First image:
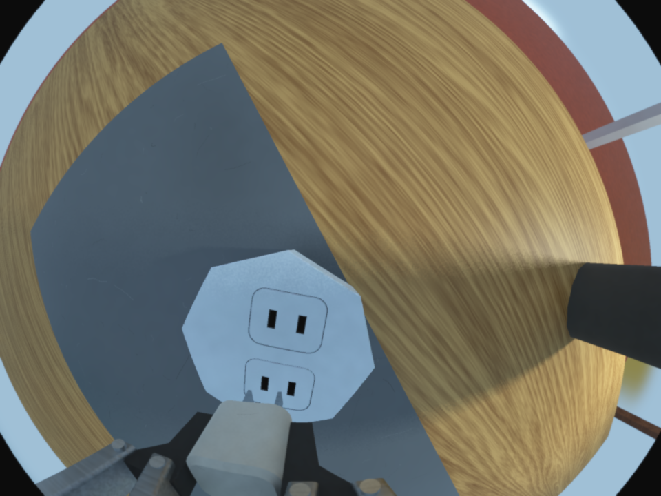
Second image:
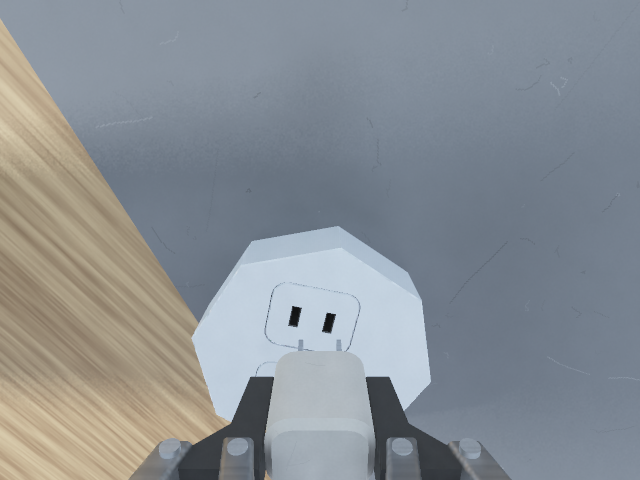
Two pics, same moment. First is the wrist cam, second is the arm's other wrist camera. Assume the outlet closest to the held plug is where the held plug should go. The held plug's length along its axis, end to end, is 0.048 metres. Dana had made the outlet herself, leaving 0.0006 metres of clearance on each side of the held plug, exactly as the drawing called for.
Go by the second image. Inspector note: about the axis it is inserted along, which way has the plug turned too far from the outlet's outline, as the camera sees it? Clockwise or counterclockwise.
counterclockwise

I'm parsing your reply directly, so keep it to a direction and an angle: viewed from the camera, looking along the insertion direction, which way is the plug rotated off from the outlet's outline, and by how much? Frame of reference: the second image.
counterclockwise 12°

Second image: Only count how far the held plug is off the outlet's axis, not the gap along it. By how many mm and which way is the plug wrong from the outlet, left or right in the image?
2.9 mm right

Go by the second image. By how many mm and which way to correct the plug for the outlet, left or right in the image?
2.9 mm left

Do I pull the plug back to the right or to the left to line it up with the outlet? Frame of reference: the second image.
left

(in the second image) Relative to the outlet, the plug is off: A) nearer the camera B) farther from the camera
B
